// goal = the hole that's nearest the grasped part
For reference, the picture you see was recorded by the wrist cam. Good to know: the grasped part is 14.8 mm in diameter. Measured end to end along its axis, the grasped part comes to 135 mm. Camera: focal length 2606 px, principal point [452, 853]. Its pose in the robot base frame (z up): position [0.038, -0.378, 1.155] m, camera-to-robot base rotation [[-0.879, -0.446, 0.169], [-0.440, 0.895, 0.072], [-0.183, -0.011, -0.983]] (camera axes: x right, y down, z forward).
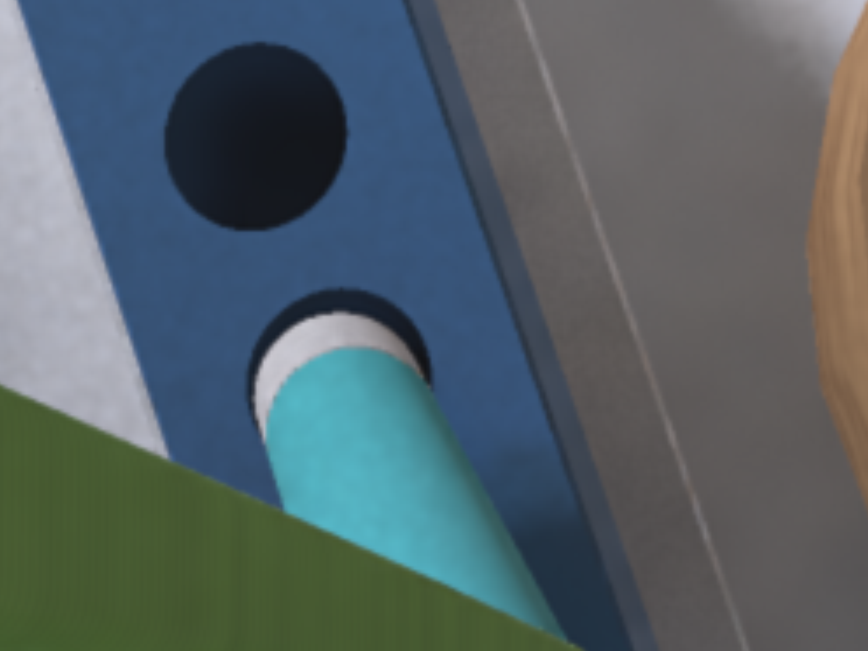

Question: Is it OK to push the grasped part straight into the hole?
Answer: No. Swing the grasped part's rear end 18 deg left and 25 deg up in the image, pivoting on its leading end. Shift the grasped part 1.9 mm left and 2.7 mm up in the image. Then push it straight in.
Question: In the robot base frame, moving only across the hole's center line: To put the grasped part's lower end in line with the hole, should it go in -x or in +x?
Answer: +x
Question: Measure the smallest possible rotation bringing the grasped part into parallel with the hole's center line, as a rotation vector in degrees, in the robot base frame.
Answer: [15, 28, 0]
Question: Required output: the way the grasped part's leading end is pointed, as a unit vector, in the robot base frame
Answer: [0.46, -0.24, -0.85]
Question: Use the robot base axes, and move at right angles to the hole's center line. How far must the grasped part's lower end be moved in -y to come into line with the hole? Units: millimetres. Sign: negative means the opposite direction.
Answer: 1.6
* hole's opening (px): [338, 383]
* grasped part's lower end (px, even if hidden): [337, 394]
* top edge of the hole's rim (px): [338, 288]
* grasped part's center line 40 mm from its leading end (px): [393, 530]
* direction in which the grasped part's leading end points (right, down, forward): [-0.14, -0.41, 0.90]
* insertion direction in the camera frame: [0.18, 0.01, 0.98]
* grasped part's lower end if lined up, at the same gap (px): [317, 365]
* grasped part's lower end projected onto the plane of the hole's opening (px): [358, 411]
